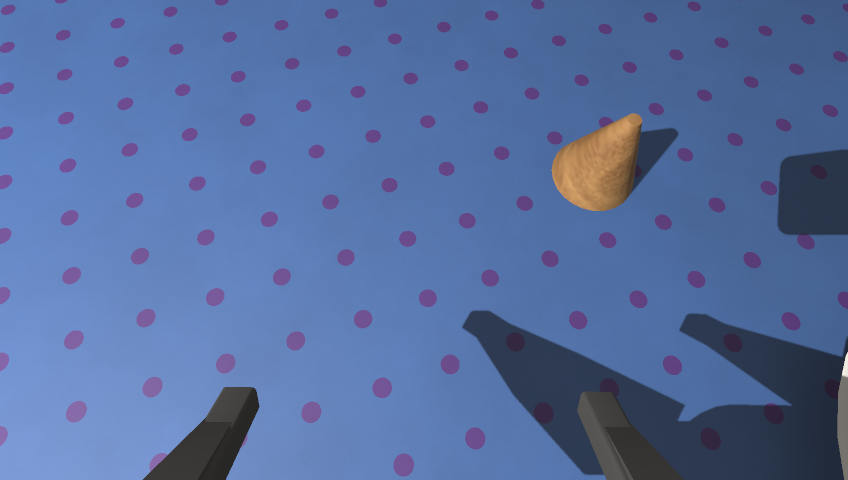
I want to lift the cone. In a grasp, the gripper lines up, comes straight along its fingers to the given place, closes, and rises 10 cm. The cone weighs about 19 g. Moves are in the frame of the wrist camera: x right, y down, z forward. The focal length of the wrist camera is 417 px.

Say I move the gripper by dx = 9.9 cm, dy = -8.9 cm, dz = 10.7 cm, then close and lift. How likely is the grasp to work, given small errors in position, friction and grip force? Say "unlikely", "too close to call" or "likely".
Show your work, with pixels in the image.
Open fingertips: (528, 151) and (691, 154)
Their height above the table: 1.8 cm
Way in: clear.
The fingers overlap it by 1.9 cm from their tips.
Width at the pads: 3.2 cm
Once gripped, the pads press on it about 20° from head-on.
Weight: about 19 g
Center of mass: (602, 160)
The pads can hold that.
Answer: likely
